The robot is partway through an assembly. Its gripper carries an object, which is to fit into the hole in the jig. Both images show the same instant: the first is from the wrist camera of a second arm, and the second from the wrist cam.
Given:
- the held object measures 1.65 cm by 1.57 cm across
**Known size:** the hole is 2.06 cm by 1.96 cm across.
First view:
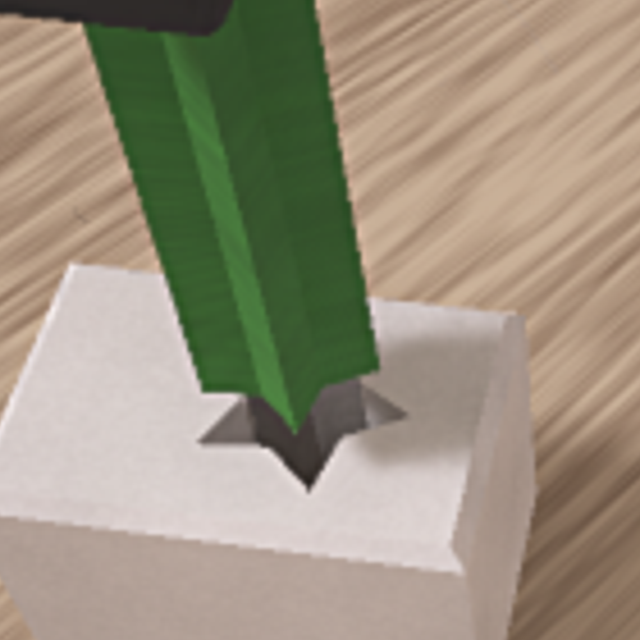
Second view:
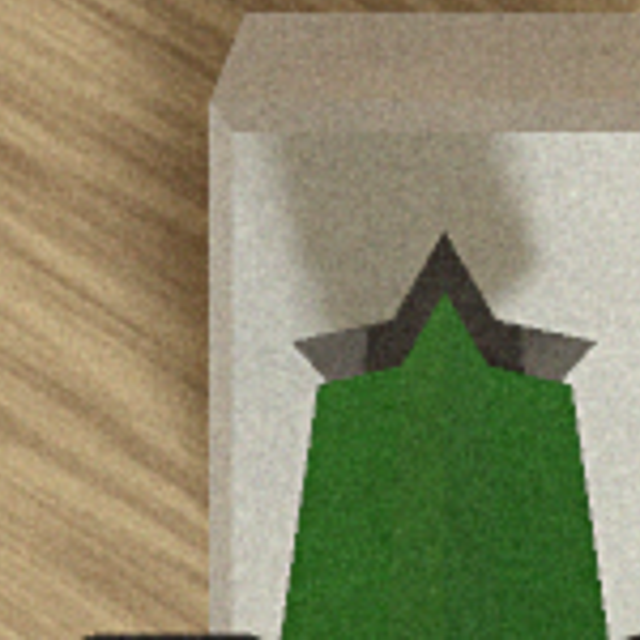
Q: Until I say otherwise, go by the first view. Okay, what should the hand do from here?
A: It's lined up and straight, so guide it straight in.
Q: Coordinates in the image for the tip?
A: (290, 359)
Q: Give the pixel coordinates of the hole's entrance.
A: (301, 403)
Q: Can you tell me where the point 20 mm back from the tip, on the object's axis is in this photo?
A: (251, 202)
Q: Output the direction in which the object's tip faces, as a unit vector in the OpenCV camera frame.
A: [-0.02, 0.53, 0.85]
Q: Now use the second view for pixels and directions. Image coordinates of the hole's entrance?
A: (444, 391)
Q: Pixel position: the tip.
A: (444, 425)
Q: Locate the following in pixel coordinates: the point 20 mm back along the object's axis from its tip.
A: (444, 547)
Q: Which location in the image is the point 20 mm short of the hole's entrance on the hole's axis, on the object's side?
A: (444, 504)
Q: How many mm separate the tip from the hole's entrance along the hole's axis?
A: 6.4 mm
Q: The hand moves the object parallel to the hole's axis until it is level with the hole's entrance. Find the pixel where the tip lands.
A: (444, 392)
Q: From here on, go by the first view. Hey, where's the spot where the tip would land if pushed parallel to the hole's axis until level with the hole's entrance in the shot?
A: (301, 403)
